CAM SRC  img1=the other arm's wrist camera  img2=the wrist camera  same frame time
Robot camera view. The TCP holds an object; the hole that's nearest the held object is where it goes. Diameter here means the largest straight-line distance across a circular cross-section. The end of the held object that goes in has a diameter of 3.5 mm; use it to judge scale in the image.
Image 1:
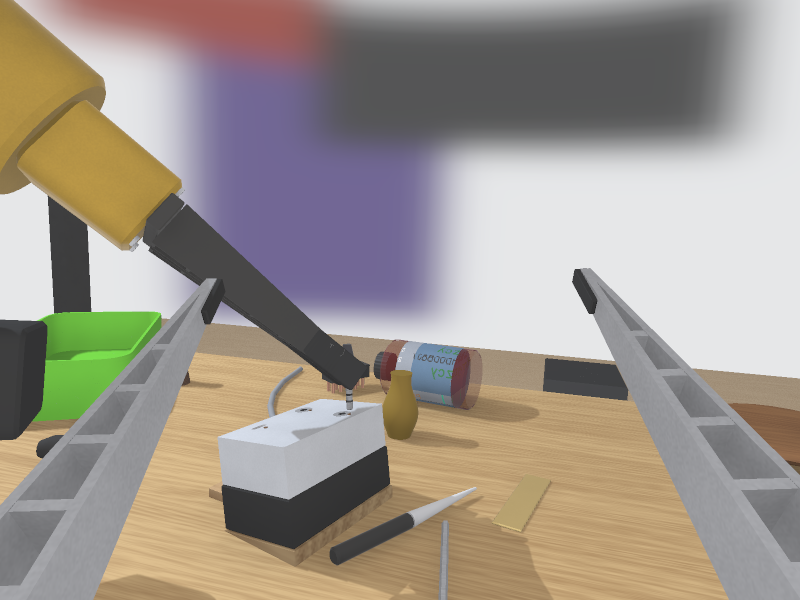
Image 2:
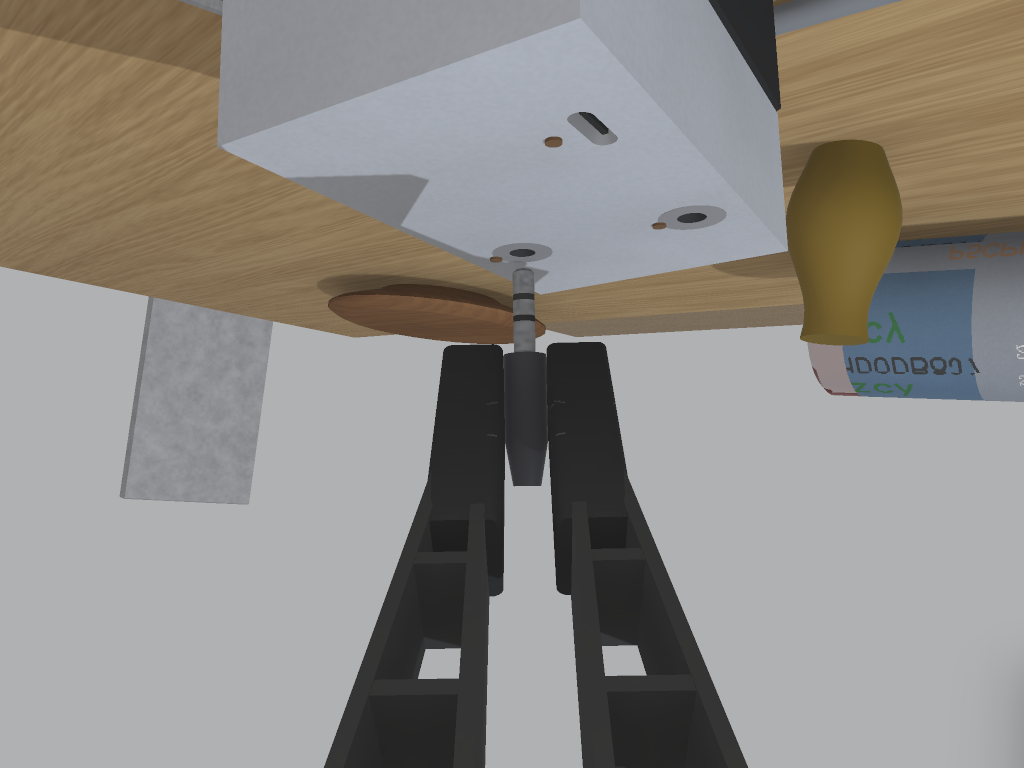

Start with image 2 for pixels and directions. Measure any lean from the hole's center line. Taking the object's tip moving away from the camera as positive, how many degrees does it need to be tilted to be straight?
3°
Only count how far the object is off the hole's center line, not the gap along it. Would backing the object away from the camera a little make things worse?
Yes
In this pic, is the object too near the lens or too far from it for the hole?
Too far
